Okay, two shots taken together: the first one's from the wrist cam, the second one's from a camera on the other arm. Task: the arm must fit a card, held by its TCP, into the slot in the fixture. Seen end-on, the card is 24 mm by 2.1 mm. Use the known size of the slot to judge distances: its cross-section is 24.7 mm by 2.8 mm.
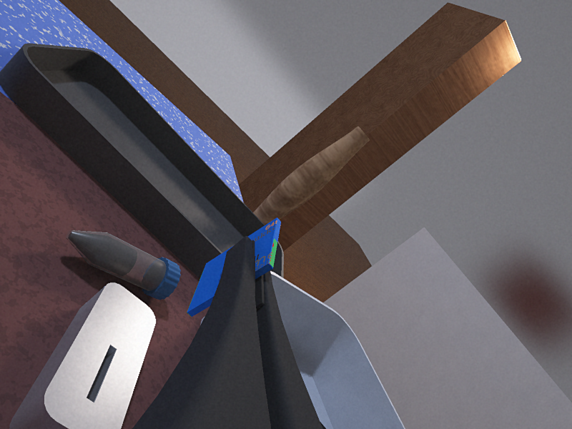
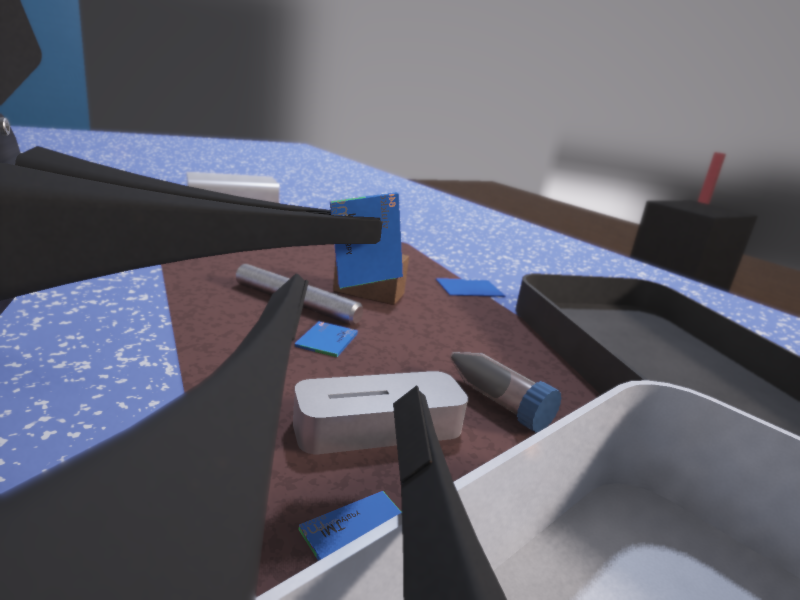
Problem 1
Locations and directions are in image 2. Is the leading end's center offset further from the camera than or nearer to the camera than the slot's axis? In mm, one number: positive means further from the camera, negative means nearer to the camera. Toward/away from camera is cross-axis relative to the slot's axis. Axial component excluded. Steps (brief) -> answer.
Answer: Image 2: leading end at (371, 281), slot at (359, 394)
Image 1: leading end at (199, 288), slot at (102, 371)
Let g be the gap along the axis, d the offset away from image 2's camera, and s the offset to the right in image 2
s ≈ -0.1 mm
In image 2 it looks 41.1 mm out along the axis: 0.85 g + 0.53 d = 41.1
In image 1 it looks -1.0 mm across the axis (down is positive): -1.0 d - 0.06 s = -1.0
Solving: g = 47.7 mm, d = 1.0 mm
Answer: 1.0
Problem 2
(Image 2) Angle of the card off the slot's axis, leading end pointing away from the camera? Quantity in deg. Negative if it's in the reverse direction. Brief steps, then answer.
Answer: If it were straight, the card would be seen about 70° from end-on
It's seen about 65° from end-on
Its back end leans 70 - 65 = 5° nearer to the camera, so its leading end points further from the camera
Answer: 5
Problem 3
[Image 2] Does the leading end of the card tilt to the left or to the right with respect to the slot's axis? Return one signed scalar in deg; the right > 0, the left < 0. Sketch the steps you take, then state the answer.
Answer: Leading end at (371, 281)
30 mm back along its center line: (365, 202)
If it were straight, that would be at (380, 201)
The difference has a component of 14.7 px to the left
At about 2.9 px/mm, that's 14.7 / 2.9 = 5.1 mm
Its back end leans asin(5.1 / 30) = 10° that way, so its leading end points to the right
Answer: 10
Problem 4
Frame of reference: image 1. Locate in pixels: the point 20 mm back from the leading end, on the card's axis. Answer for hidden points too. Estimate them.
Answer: (245, 259)
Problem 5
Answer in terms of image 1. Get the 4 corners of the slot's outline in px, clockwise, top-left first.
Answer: (110, 344), (116, 349), (94, 402), (86, 397)
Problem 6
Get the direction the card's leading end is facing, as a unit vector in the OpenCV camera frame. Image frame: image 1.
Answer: [-0.78, 0.50, 0.37]
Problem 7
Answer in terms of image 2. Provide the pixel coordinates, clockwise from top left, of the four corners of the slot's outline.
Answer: (328, 394), (387, 390), (389, 393), (329, 398)
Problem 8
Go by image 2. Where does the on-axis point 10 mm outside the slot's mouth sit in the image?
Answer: (361, 372)
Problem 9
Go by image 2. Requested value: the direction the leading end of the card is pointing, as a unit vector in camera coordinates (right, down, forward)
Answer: [0.05, 0.89, 0.46]
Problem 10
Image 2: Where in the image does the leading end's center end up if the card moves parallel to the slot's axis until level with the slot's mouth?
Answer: (359, 392)
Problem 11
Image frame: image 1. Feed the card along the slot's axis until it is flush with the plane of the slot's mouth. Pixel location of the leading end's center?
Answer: (100, 369)
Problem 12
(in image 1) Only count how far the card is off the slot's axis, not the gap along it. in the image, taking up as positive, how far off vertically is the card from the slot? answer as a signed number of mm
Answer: +1.0 mm
